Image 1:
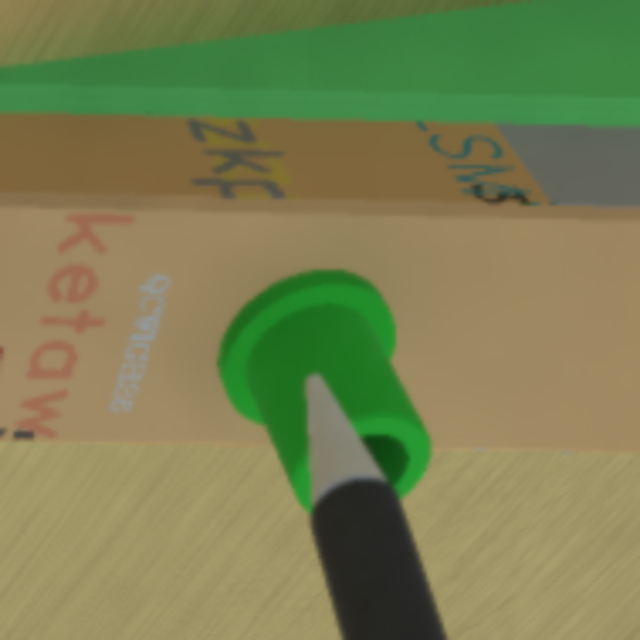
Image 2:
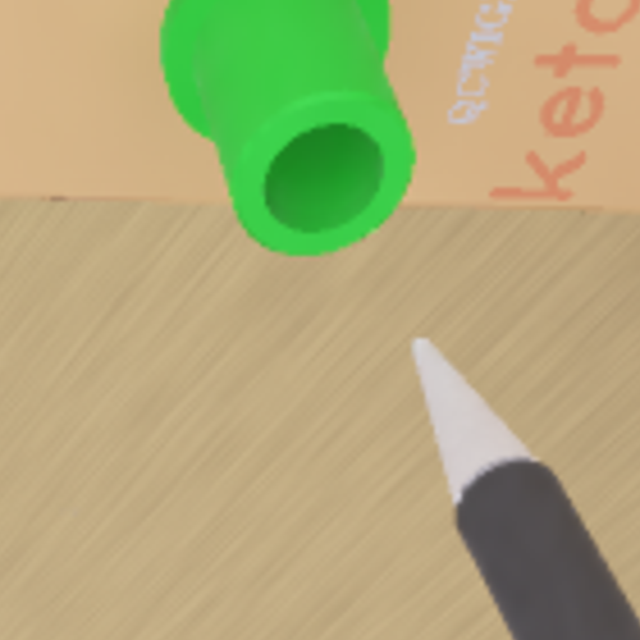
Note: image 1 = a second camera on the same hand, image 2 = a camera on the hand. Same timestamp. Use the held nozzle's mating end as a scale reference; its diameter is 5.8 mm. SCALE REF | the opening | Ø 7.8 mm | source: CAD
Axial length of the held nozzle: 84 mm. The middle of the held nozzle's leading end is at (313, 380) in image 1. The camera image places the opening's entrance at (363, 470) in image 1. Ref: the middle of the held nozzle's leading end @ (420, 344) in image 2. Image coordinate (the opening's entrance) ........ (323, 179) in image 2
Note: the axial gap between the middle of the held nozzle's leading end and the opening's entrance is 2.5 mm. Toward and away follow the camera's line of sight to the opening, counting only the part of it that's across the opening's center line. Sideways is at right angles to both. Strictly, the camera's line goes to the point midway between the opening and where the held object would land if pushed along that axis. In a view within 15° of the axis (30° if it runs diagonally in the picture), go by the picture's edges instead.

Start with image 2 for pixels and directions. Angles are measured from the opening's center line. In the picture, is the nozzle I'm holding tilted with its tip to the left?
Yes
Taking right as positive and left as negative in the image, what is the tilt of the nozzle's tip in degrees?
-5°
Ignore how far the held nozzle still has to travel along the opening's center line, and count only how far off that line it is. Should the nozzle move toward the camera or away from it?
toward
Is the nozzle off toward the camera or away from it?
away
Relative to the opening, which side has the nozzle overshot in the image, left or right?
Right
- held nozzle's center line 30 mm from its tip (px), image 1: (386, 616)
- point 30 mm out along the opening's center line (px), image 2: (421, 457)
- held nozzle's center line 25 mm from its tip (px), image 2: (545, 574)
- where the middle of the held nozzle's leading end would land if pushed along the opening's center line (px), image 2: (412, 324)
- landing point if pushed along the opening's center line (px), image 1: (305, 363)
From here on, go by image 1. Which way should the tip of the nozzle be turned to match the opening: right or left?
Left
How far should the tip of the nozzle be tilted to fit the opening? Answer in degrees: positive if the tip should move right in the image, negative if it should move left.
-5°
